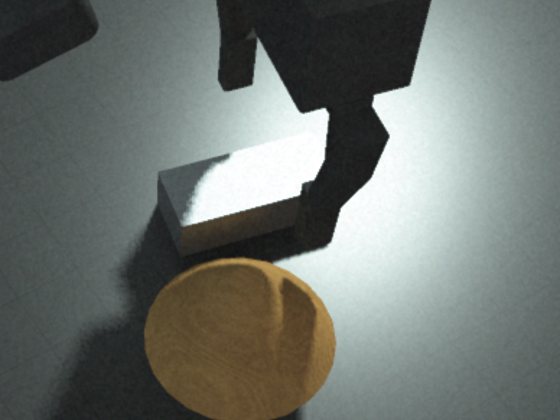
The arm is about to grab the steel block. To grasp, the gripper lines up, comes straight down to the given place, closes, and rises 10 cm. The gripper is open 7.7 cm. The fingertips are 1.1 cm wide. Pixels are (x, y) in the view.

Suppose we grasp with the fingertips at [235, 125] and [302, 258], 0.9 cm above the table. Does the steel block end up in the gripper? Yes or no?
Yes
